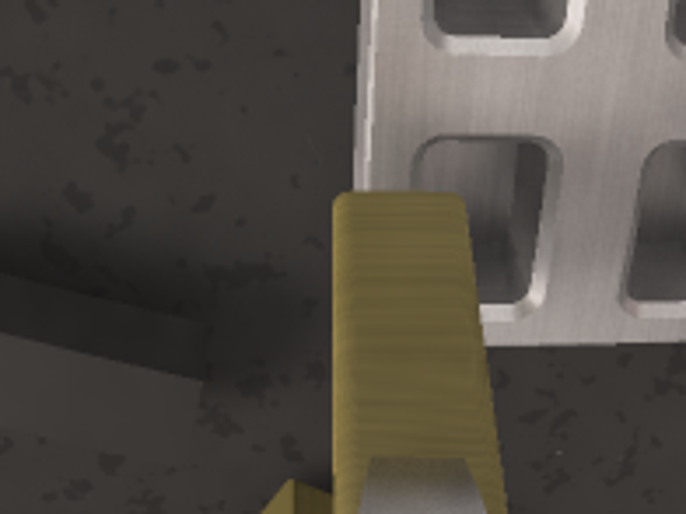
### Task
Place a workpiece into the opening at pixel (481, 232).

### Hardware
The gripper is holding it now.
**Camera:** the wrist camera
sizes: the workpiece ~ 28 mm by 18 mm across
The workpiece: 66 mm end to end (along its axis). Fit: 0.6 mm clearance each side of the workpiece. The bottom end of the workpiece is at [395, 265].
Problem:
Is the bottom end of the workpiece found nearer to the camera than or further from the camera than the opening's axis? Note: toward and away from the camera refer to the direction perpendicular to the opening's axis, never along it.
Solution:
Nearer
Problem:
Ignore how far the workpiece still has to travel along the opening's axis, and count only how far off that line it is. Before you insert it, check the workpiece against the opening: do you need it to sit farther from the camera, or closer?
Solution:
Farther
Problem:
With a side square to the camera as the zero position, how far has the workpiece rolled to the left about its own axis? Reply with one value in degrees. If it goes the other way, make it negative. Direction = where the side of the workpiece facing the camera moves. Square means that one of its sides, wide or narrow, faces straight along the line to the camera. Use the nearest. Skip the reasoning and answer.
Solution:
-5.1
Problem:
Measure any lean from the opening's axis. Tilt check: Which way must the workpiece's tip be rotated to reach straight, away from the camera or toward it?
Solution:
The tip must be rotated 11.6° away from the camera.
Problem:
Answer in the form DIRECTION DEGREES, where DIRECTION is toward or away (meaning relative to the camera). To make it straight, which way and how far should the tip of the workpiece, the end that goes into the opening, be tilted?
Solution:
away 11.6
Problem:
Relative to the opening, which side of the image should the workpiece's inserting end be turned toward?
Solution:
Left
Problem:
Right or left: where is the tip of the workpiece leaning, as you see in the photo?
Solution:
right
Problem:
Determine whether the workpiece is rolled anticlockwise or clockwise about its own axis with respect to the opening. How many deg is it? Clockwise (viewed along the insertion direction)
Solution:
Anticlockwise, 1.3°
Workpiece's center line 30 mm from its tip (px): [406, 435]
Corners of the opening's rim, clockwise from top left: [425, 146], [553, 148], [530, 310], [413, 311]
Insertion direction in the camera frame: [-0.10, -0.49, 0.86]
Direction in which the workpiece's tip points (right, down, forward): [-0.05, -0.67, 0.74]
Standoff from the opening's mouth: 10.9 mm
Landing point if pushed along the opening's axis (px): [389, 227]
